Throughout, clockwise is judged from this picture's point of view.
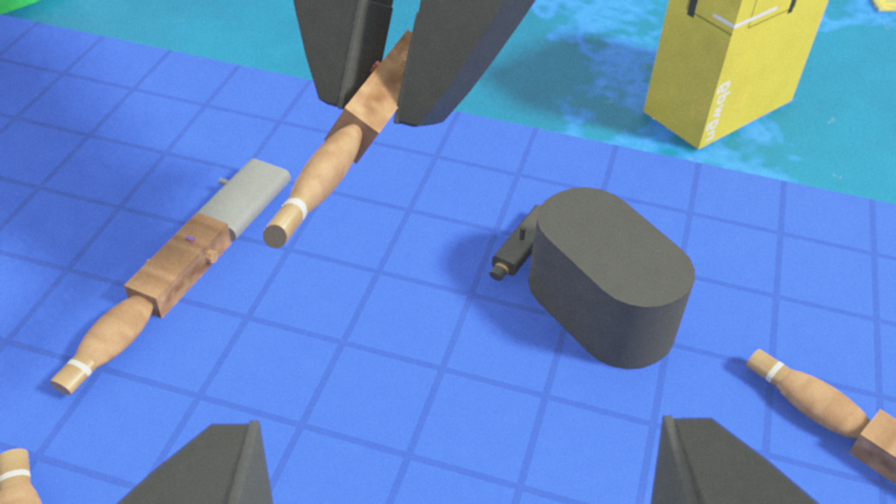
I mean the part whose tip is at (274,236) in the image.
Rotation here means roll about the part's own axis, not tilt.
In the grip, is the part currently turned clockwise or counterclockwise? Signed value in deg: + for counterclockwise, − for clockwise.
-28
